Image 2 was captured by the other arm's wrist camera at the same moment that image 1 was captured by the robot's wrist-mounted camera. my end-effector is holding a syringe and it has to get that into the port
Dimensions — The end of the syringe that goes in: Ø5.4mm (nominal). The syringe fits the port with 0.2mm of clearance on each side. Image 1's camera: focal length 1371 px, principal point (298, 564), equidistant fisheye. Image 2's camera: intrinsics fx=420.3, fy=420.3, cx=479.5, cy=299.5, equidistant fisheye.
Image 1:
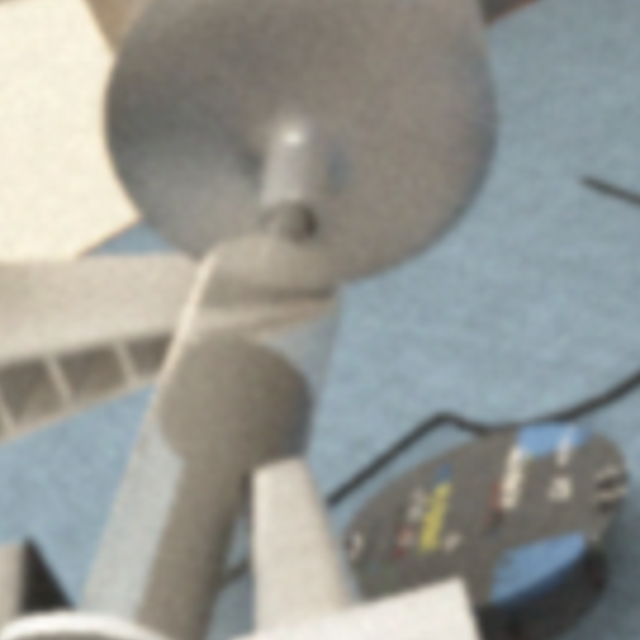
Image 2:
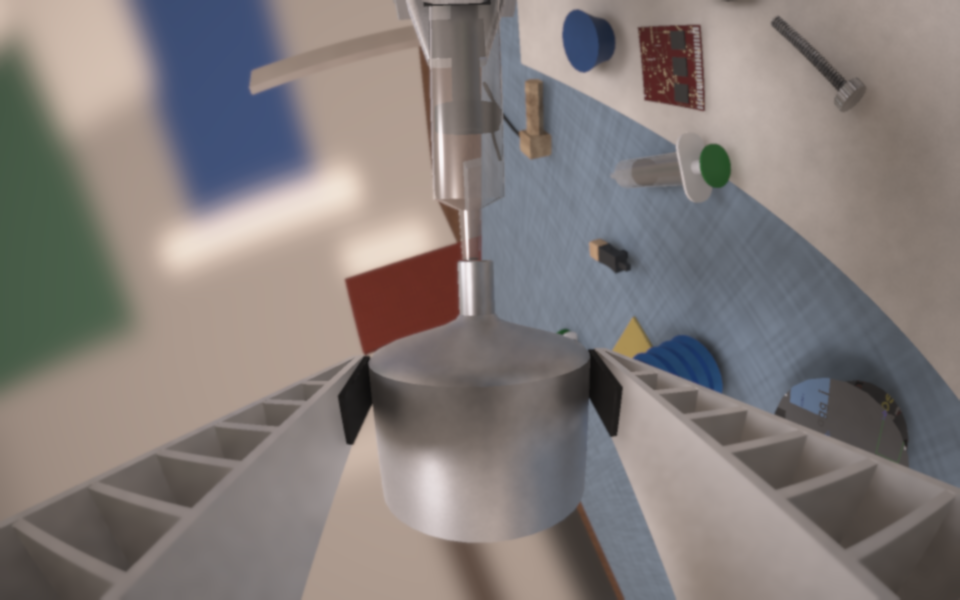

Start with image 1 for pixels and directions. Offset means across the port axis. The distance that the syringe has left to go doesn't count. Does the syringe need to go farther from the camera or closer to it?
Farther from the camera, by 1 mm.
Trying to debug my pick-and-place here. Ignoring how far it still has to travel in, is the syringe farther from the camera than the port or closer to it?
Closer
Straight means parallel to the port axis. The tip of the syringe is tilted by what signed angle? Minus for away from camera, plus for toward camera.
+3°
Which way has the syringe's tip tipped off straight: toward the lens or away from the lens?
Toward the lens, by 3°.
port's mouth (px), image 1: (294, 225)
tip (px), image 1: (293, 219)
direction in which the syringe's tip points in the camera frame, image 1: [0.18, -0.76, 0.62]
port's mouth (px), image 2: (475, 260)
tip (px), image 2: (471, 258)
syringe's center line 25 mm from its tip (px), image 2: (468, 160)
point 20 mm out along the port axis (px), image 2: (472, 182)
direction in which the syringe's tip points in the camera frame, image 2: [0.03, 0.97, 0.25]
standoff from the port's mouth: 0 mm
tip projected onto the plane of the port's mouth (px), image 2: (471, 260)
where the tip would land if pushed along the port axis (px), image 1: (293, 217)
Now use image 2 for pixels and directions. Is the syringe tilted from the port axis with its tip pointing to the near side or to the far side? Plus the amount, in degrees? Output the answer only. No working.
9 deg to the far side
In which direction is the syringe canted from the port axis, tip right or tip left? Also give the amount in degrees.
0 deg
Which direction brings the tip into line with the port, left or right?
right
